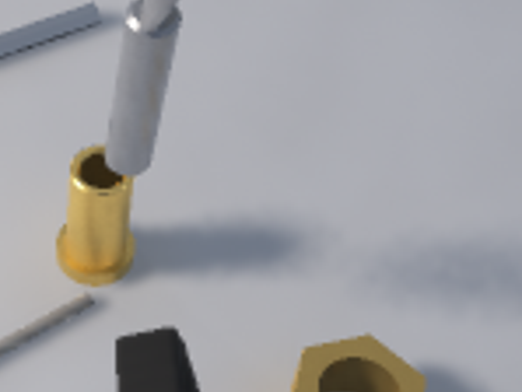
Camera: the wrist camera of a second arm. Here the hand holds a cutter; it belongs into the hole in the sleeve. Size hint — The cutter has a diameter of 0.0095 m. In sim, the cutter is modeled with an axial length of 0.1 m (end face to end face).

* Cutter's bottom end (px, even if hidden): (127, 158)
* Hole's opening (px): (102, 168)
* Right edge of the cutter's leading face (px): (146, 160)
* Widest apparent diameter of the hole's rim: 47 px
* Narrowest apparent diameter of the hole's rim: 35 px
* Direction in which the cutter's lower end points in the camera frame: [-0.07, 0.47, 0.88]
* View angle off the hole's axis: 41 degrees
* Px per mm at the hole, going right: 4.8
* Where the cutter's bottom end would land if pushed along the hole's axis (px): (122, 202)
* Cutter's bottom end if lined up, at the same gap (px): (106, 124)
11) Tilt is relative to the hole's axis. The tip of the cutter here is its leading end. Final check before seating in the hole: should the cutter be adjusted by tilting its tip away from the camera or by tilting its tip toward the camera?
It should be adjusted by tilting its tip 7° toward the camera.
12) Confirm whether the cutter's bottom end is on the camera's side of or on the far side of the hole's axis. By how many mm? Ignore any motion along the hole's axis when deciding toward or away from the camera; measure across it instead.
8.6 mm to the camera's side
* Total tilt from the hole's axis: 7 degrees
